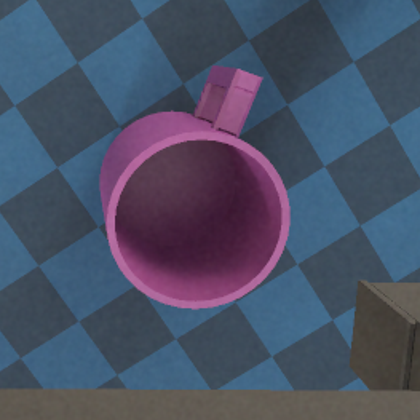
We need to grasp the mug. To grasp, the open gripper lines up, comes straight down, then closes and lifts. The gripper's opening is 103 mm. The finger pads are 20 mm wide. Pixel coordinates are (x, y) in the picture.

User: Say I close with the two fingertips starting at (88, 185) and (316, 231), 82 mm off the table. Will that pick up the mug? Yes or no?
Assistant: Yes
